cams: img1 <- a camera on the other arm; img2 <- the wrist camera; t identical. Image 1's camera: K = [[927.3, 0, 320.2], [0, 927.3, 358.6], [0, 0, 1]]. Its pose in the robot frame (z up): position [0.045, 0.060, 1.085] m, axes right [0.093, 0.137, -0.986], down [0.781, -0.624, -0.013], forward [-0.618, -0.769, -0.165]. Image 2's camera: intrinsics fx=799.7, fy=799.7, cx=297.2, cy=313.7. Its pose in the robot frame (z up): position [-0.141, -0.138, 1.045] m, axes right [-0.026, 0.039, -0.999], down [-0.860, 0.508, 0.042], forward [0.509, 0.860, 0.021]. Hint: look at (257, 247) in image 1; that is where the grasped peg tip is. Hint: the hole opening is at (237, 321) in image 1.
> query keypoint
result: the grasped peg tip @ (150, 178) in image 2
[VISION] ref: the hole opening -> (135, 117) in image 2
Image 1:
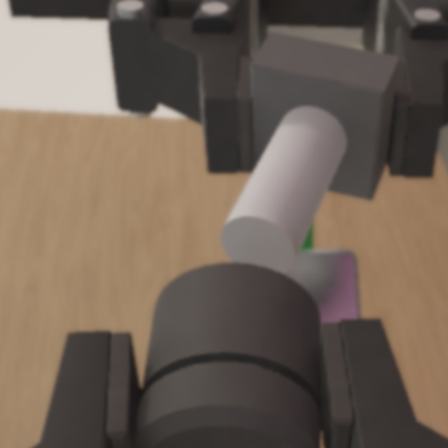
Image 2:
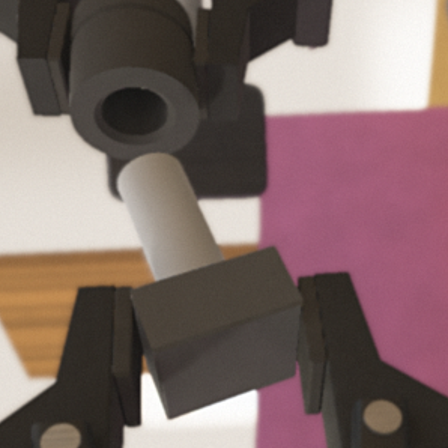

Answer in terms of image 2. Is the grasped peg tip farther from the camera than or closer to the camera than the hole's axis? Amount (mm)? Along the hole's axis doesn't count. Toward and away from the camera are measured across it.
0.9 mm farther
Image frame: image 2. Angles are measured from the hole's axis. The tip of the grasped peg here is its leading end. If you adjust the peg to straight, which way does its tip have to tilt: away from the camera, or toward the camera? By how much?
Toward the camera, 3 degrees
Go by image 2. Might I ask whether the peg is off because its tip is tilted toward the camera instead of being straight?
No
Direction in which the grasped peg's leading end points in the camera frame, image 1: [-0.28, 0.72, -0.64]
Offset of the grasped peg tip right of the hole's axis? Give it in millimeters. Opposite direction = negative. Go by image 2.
2.2
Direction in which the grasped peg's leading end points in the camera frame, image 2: [-0.39, -0.78, 0.49]
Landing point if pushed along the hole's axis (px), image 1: (253, 316)
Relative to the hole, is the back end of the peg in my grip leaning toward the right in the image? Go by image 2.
Yes
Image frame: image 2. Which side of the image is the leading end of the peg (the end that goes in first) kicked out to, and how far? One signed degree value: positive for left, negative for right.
16°
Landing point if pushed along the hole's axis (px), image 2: (148, 120)
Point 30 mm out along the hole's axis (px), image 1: (248, 177)
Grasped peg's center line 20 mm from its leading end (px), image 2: (188, 266)
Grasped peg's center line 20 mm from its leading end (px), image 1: (298, 166)
